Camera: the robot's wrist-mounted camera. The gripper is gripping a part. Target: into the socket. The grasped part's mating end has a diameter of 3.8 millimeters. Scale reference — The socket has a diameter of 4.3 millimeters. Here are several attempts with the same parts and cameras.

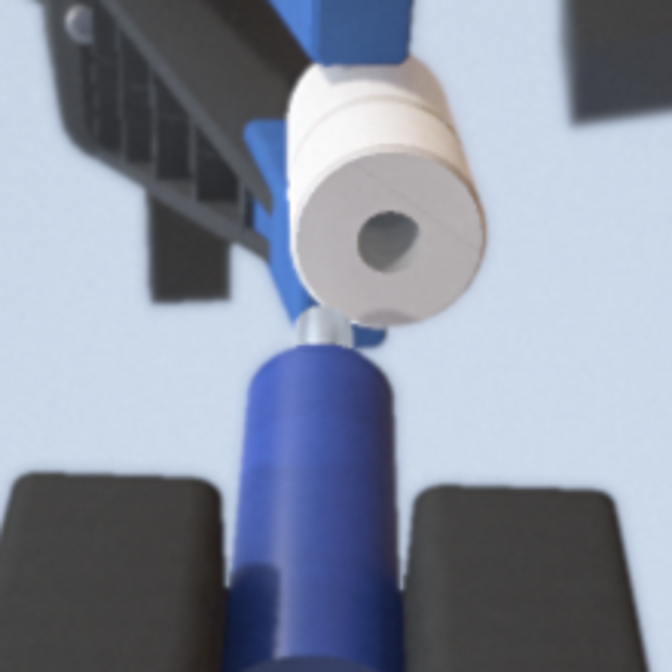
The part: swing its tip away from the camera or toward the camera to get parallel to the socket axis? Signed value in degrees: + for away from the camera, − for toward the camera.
10
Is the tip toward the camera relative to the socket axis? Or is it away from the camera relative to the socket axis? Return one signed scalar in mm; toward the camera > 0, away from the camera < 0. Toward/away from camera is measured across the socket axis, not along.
-4
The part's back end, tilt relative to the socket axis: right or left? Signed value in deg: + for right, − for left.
-4
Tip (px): (323, 328)
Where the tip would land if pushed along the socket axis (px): (322, 311)

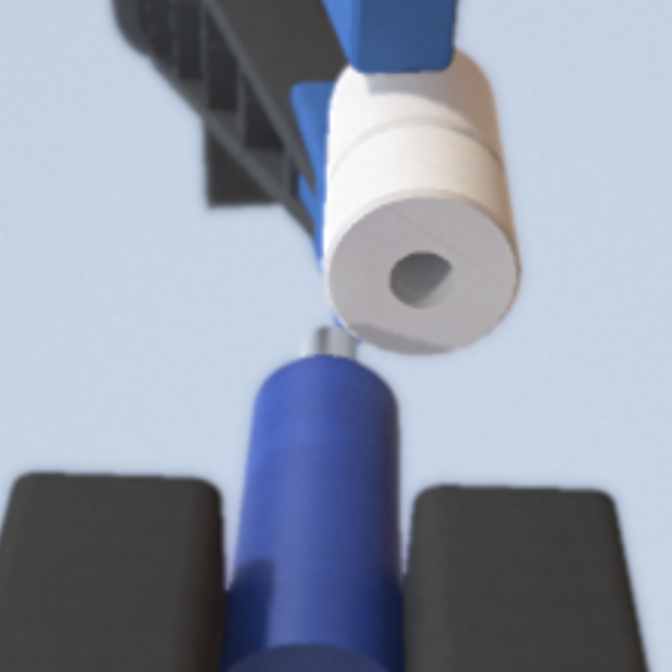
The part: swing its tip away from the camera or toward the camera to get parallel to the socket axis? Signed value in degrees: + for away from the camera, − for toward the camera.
-2
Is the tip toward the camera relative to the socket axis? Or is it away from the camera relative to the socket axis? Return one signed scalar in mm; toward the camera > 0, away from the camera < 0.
-4
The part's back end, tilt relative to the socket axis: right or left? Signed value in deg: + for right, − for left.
0
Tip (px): (330, 348)
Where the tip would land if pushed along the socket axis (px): (330, 337)

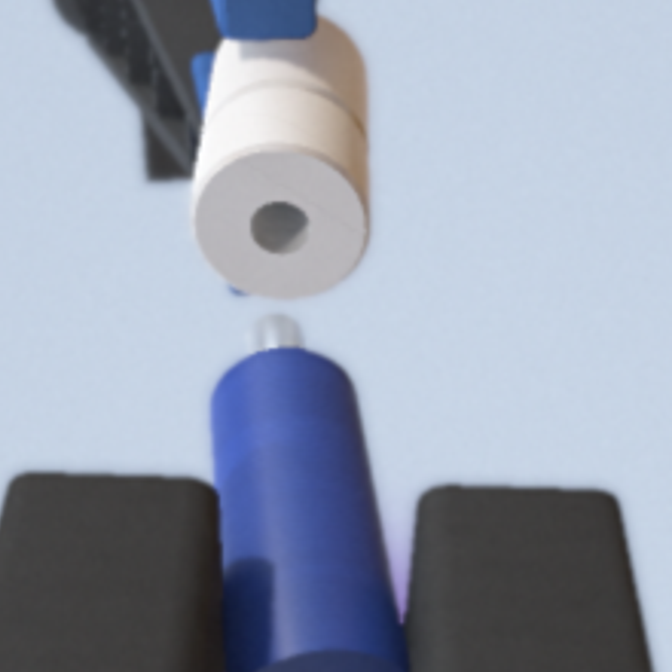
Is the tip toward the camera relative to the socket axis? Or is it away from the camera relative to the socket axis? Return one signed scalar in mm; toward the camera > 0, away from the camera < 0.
-1
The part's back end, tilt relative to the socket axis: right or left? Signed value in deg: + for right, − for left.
7
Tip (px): (275, 335)
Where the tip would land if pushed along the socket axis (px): (281, 243)

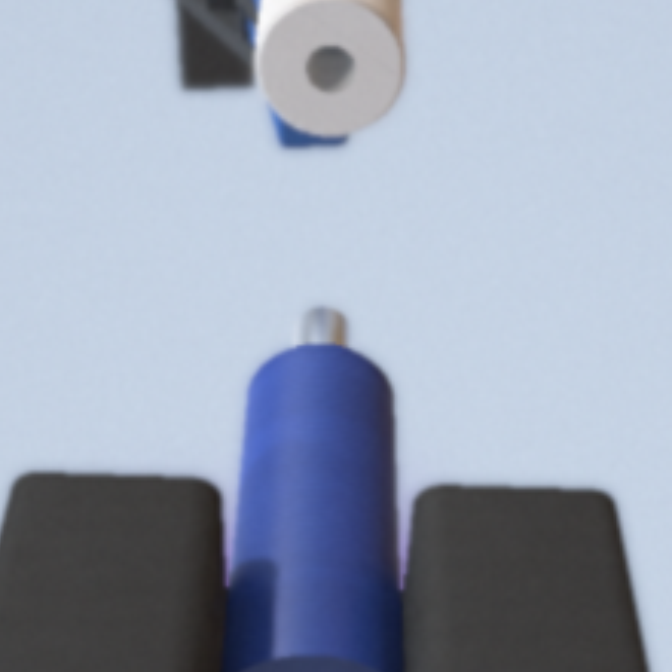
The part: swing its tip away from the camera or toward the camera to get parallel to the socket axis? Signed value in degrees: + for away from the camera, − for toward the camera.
0
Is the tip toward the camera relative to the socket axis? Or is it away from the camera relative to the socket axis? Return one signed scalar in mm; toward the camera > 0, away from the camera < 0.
0
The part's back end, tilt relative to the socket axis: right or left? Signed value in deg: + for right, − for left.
0
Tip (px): (323, 328)
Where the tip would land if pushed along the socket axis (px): (330, 69)

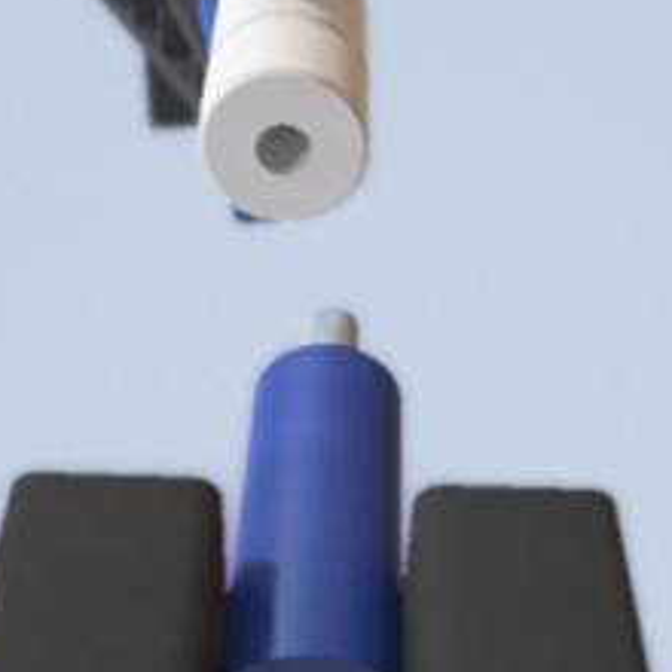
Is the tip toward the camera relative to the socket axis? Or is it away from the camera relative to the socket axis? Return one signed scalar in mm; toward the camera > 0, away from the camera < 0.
-1
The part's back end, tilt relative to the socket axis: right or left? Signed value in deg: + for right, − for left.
-1
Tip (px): (332, 328)
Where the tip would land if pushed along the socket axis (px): (336, 170)

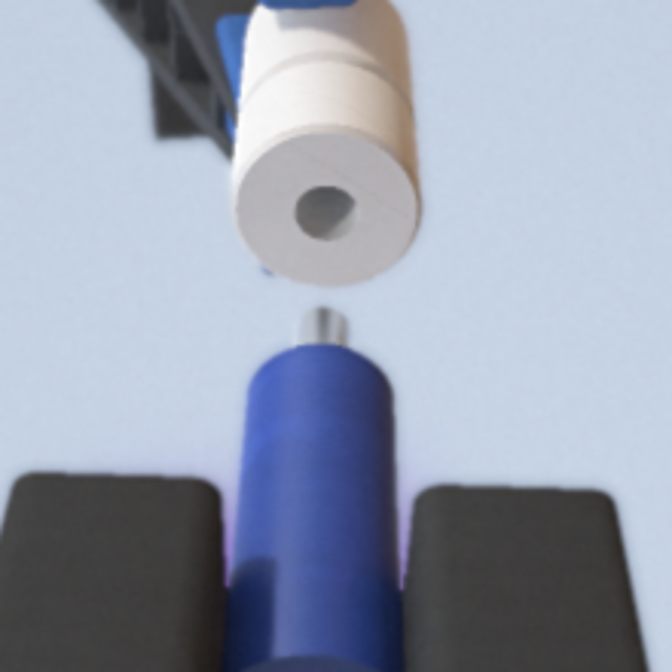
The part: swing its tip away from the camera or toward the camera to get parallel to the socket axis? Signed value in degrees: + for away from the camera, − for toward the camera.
-1
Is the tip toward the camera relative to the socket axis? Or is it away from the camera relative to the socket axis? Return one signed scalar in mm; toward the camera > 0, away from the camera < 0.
-4
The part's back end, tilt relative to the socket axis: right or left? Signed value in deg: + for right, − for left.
-1
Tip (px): (323, 328)
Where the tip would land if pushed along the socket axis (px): (324, 263)

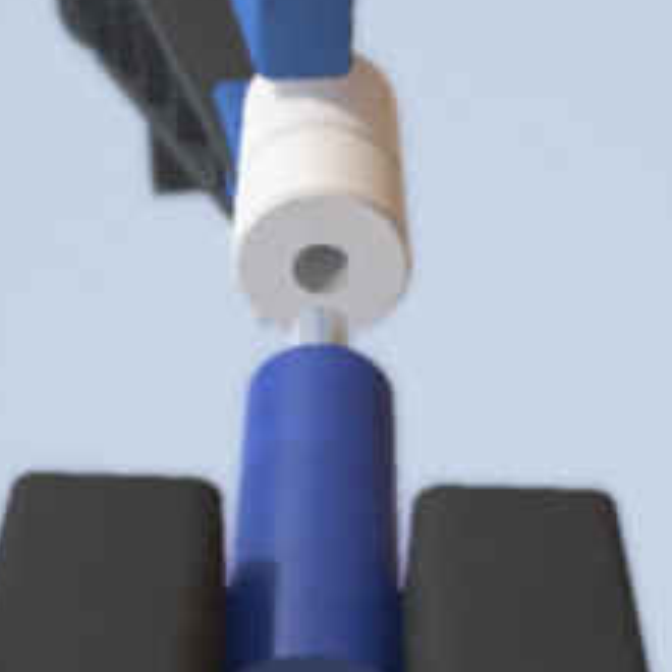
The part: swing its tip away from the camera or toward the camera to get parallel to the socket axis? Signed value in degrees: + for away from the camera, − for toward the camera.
1
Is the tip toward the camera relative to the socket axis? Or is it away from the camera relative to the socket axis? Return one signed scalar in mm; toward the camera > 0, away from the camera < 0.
2
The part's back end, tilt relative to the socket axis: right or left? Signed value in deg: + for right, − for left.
-1
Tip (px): (323, 328)
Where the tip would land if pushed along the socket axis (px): (323, 248)

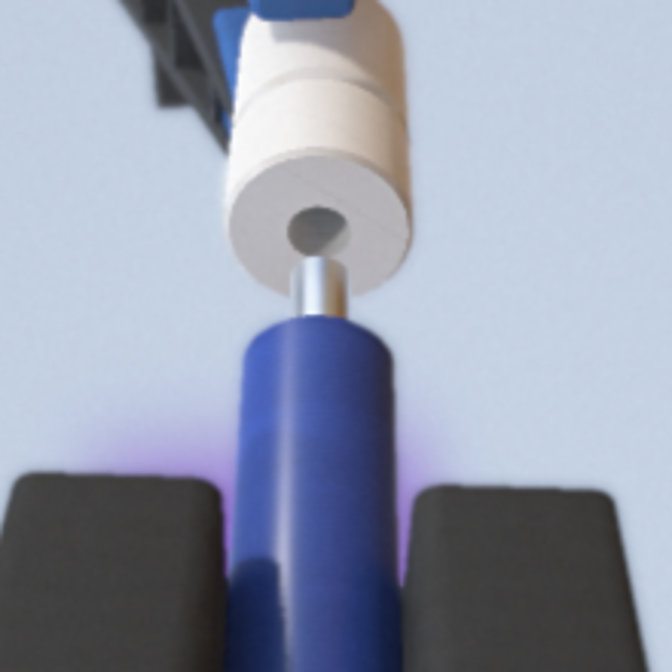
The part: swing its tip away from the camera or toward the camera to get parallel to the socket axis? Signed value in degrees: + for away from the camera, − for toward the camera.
7
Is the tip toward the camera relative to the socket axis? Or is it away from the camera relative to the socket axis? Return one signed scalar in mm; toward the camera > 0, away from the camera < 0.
2
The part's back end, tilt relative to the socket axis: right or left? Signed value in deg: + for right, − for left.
0
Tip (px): (320, 276)
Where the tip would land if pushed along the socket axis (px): (322, 211)
